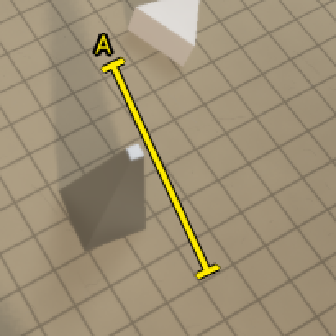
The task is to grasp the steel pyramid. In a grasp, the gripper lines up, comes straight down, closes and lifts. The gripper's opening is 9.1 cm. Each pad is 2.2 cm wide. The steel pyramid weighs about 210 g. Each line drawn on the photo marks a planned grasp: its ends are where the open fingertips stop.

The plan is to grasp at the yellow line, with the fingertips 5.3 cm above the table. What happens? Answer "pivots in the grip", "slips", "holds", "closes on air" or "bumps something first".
holds
